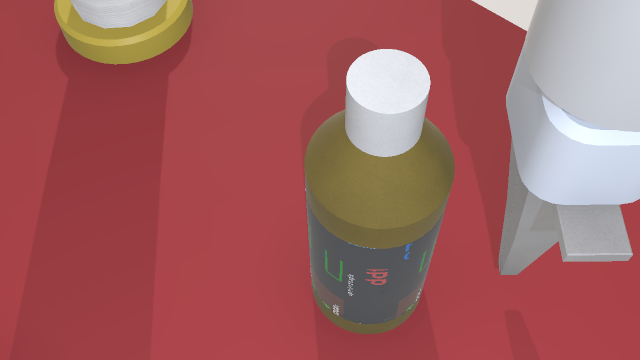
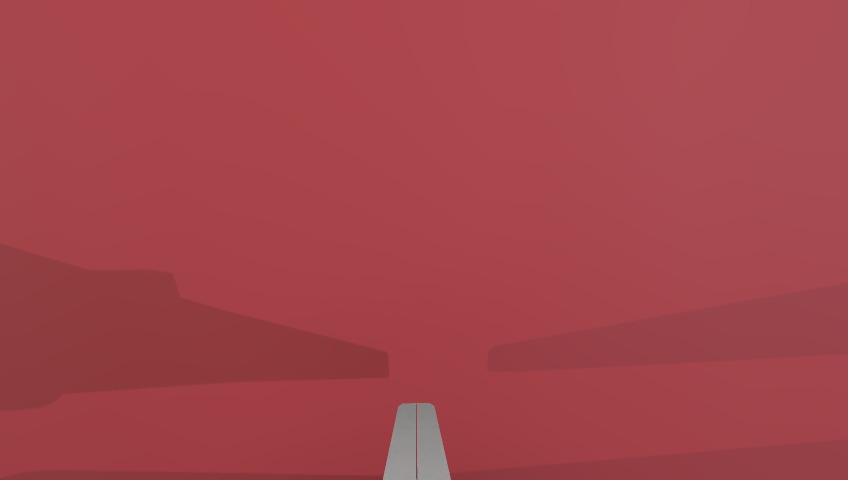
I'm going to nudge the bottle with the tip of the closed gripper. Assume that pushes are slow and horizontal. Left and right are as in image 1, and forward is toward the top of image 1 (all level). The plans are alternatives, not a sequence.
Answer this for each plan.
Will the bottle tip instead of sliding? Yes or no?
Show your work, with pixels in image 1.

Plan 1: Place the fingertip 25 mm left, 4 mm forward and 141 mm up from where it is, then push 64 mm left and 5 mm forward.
Center of mass: (373, 219)
Path: (521, 91) to (338, 81)
The push is 154 mm up, and the edge of the base is 30 mm past the center of mass.
Tipping takes table friction over about 0.2, and most tables have more.
Answer: Yes

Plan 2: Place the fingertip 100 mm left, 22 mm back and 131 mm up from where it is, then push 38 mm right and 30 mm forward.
Center of mass: (373, 219)
Path: (307, 172) to (410, 102)
The push is 144 mm up, and the edge of the base is 30 mm past the center of mass.
Tipping takes table friction over about 0.2, and most tables have more.
Answer: Yes
